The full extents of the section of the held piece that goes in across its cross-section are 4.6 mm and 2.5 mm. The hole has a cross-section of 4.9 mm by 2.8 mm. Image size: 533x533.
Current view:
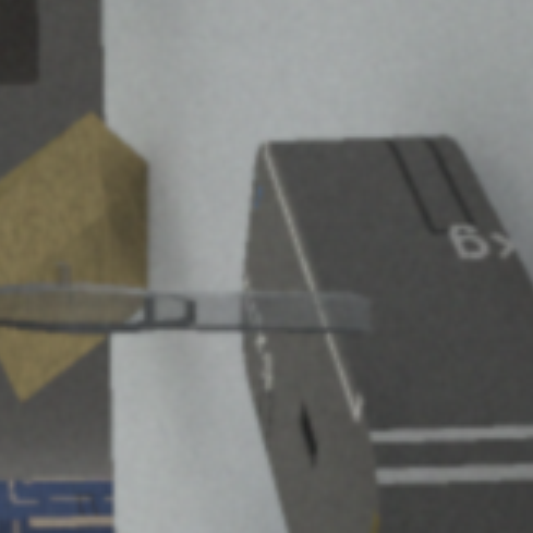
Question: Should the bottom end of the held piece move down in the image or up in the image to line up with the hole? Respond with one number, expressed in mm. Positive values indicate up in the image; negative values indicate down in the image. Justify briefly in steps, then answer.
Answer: Tip at (360, 312), hole at (308, 434)
Gap along the axis ≈ 1.0 mm
Pushed straight in, it lands at (374, 312)
Its miss has a component of 119.3 px up in the image
Scale that way ≈ 13.32 px/mm
Offset = 119.3 / 13.32 = 9.0 mm
Answer: -9.0

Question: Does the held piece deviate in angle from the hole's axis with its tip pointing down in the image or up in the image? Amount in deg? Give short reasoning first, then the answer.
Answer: Tip at (360, 312)
20 mm back along its center line: (81, 307)
If it were straight, that would be at (80, 322)
The difference has a component of 13.7 px up in the image
At about 14.41 px/mm, that's 13.7 / 14.41 = 1.0 mm
Its tail end leans asin(1.0 / 20) = 3° that way, so its tip points down in the image
Answer: Down, 3 deg

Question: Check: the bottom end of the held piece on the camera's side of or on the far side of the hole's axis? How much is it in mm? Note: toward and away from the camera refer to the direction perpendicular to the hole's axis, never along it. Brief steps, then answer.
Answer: Tip at (360, 312), hole at (308, 434)
Gap along the axis ≈ 1.0 mm
Pushed straight in, it lands at (374, 312)
Its miss has a component of 78.6 px towards the camera
Scale that way ≈ 3.25 px/mm
Offset = 78.6 / 3.25 = 24.2 mm
Answer: Camera's side, 24.2 mm

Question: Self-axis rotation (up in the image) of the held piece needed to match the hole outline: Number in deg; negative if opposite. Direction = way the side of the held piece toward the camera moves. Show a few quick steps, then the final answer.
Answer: Across its tip, its midline runs from (360, 294) to (361, 331)
Matched to the hole, that would run from (363, 299) to (357, 325)
So it's rolled about 39° up in the image
Answer: -39

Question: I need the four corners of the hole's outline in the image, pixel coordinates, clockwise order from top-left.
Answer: (302, 401), (316, 446), (313, 468), (299, 423)

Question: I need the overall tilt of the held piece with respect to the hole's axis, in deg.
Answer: 4 deg
